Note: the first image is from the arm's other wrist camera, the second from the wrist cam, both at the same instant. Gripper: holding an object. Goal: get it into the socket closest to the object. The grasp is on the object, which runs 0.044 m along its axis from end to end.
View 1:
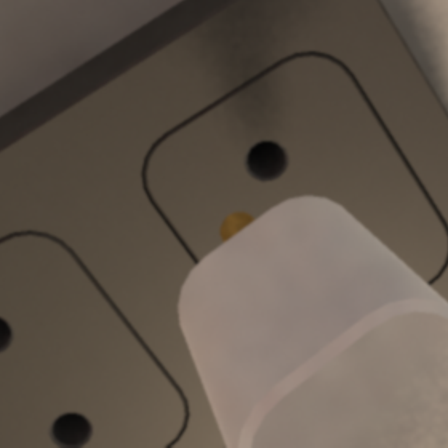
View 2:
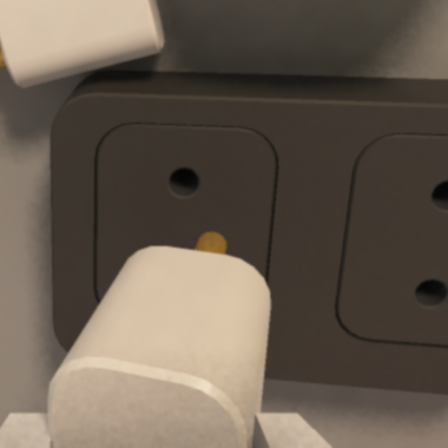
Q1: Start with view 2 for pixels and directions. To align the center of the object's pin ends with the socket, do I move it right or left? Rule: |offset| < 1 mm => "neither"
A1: Left
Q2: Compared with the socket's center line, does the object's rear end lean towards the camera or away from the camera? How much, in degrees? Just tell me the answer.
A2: Towards, 1 degree
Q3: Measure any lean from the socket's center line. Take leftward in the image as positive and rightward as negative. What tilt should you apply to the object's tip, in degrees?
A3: 10°
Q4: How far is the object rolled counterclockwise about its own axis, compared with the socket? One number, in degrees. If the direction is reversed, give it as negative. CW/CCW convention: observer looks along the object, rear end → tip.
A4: 0
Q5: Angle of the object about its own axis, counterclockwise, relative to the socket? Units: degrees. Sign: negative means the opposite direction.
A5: 0
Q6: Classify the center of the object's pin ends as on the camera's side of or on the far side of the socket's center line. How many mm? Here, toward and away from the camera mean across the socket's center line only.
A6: Far side, 2.5 mm
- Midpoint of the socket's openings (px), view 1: x=302, y=212
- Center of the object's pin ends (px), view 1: x=280, y=289
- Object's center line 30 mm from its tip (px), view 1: x=367, y=414
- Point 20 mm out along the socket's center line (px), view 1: x=323, y=278
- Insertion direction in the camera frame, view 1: [-0.13, -0.24, 0.96]
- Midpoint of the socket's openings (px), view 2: x=181, y=230
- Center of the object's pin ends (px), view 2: x=209, y=298
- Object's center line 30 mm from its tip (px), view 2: x=168, y=416
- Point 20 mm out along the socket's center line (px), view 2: x=179, y=281
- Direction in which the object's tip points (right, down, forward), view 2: [0.32, -0.30, 0.90]
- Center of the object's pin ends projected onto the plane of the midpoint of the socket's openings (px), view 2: x=206, y=243
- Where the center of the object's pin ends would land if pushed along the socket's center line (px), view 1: x=265, y=219
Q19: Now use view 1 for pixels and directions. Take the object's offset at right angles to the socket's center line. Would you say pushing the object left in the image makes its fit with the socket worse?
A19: Yes
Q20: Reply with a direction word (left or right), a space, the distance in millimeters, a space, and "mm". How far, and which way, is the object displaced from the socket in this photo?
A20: left 5.2 mm
